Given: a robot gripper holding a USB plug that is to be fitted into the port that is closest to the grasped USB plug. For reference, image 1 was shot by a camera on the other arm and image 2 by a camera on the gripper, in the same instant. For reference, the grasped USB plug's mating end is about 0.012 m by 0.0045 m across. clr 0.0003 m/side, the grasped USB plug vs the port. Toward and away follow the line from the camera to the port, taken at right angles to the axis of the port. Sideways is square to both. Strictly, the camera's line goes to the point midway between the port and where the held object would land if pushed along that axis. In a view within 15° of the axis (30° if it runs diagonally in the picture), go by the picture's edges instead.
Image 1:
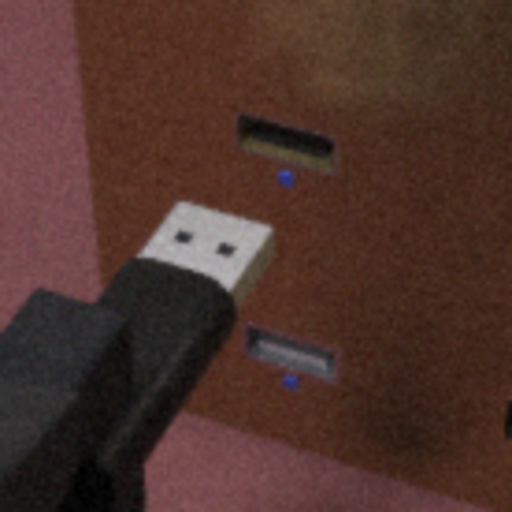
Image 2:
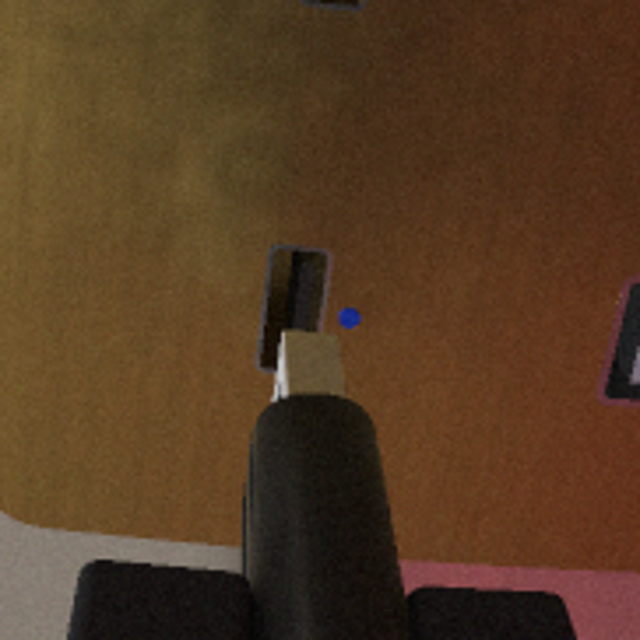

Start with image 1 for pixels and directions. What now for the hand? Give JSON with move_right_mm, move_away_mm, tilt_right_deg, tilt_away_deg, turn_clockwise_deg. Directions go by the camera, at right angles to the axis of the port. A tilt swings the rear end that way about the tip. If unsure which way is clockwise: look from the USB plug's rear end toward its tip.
{"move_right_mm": -0.1, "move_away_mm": 0.0, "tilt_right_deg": 0, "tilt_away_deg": 0, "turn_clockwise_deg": 0}

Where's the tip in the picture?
(227, 227)

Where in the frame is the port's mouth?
(286, 143)

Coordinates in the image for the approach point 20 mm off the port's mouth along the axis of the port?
(213, 246)

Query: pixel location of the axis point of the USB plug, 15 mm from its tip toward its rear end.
(168, 311)

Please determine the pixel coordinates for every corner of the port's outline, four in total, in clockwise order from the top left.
(237, 112), (334, 139), (334, 173), (239, 146)

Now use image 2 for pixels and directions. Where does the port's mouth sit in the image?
(293, 311)

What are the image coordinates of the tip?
(300, 395)

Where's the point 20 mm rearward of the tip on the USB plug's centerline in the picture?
(312, 535)

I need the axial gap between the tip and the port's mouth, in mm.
16

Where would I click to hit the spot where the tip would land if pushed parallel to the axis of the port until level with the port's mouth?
(293, 311)

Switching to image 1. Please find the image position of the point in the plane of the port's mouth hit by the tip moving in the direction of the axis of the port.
(286, 143)
